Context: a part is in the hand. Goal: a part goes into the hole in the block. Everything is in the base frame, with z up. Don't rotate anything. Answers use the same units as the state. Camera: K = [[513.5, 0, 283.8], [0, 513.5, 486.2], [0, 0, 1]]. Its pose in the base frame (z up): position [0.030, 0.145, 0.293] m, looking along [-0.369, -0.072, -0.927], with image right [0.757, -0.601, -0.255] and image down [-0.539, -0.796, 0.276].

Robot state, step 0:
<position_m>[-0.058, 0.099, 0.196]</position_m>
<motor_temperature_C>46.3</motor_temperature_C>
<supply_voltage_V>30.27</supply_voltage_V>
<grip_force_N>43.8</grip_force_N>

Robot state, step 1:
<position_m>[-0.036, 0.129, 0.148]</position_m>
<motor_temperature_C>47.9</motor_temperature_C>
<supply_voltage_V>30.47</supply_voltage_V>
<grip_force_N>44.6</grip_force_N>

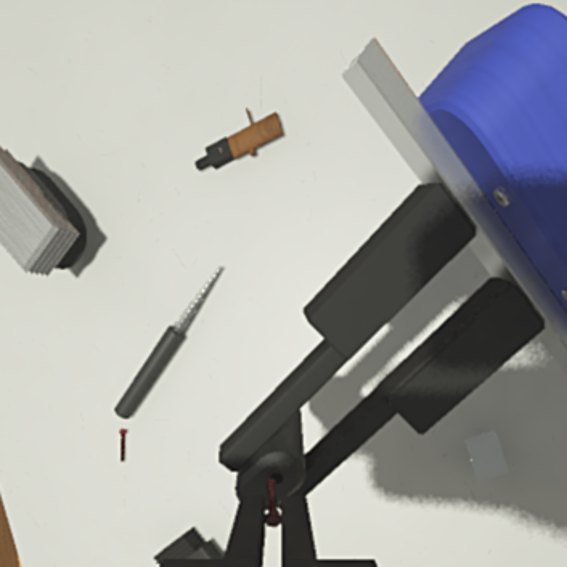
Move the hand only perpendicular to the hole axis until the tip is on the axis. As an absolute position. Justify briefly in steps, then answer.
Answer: Now at [-0.036, 0.129, 0.148]
Move by [0.002, -0.001, 0.000]
x: -0.036 + 0.002 = -0.034
y: 0.129 - 0.001 = 0.128
z: 0.148 + 0.000 = 0.148
Final answer: [-0.034, 0.128, 0.148]
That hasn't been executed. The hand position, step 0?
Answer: [-0.058, 0.099, 0.196]
